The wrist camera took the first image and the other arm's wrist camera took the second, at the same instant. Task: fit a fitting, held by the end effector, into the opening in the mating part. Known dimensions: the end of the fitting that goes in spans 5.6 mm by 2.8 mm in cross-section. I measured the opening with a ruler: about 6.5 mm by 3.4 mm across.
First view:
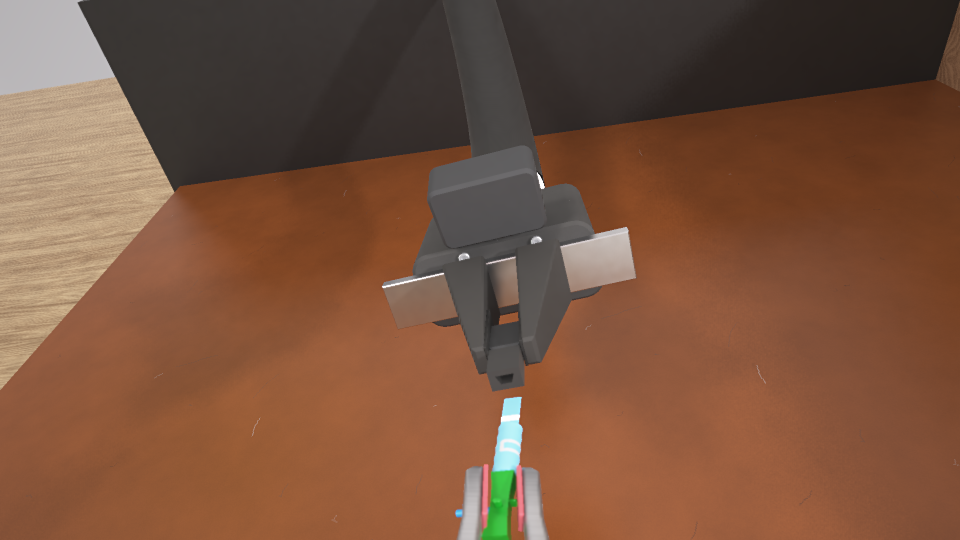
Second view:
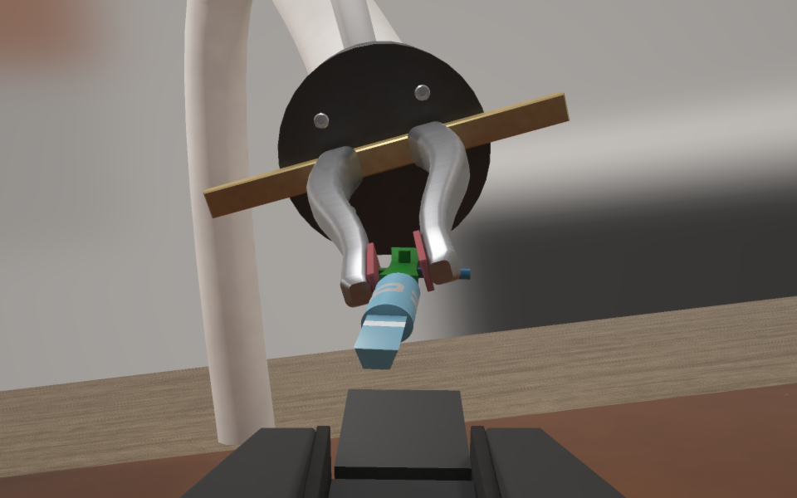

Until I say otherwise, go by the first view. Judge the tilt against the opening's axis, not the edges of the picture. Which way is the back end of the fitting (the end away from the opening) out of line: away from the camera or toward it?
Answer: Away from the camera

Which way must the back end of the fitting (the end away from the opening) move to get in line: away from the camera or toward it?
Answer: Toward it

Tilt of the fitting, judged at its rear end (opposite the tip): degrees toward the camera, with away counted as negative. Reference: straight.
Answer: -4°

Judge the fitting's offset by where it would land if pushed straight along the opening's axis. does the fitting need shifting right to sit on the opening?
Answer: no

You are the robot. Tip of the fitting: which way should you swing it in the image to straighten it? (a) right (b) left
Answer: b

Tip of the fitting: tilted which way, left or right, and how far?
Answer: 3° to the right

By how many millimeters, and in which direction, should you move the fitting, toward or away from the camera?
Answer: 1.9 mm away from the camera

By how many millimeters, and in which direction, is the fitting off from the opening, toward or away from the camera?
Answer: 1.9 mm toward the camera
